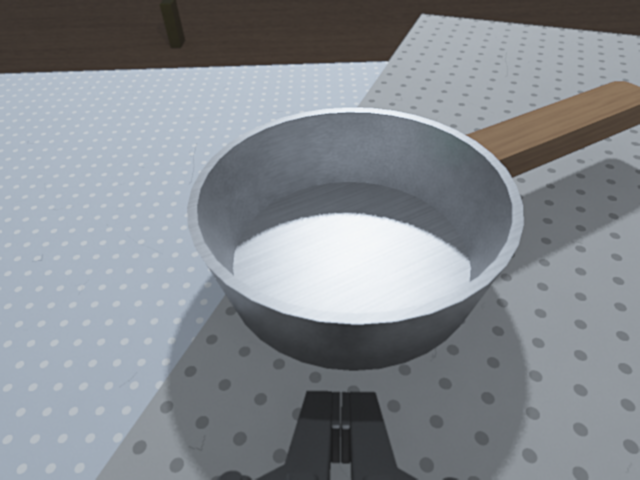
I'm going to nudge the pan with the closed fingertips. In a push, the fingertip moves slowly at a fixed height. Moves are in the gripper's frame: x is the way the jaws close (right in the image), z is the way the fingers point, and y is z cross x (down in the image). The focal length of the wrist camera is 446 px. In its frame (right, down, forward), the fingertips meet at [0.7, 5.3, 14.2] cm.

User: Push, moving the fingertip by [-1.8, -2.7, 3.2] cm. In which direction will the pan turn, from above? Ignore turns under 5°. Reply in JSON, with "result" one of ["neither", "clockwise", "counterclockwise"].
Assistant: {"result": "clockwise"}

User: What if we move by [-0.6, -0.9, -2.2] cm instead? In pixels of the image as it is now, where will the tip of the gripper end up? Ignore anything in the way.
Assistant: [319, 412]

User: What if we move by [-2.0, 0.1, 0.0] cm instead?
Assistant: [277, 408]

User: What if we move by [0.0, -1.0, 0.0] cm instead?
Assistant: [341, 375]
